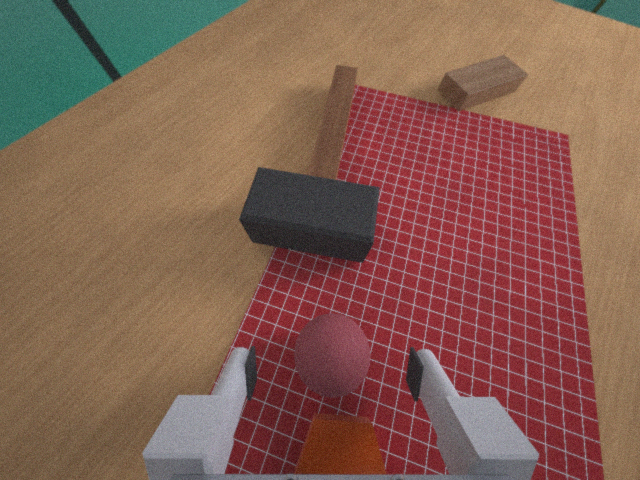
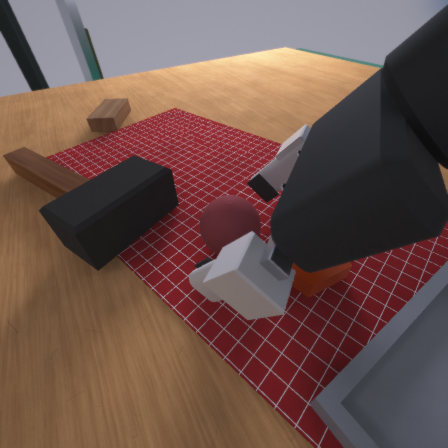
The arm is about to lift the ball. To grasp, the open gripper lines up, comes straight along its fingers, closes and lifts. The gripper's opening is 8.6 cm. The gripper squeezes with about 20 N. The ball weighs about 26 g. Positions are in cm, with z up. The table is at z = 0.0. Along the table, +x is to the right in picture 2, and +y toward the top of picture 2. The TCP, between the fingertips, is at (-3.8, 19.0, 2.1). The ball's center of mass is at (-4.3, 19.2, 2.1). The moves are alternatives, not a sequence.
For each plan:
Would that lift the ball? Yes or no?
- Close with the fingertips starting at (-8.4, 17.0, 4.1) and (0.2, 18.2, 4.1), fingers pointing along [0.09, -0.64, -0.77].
No
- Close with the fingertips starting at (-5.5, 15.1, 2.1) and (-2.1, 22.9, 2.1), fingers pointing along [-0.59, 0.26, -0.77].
Yes
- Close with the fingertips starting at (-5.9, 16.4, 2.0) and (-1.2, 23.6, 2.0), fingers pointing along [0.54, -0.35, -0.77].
Yes
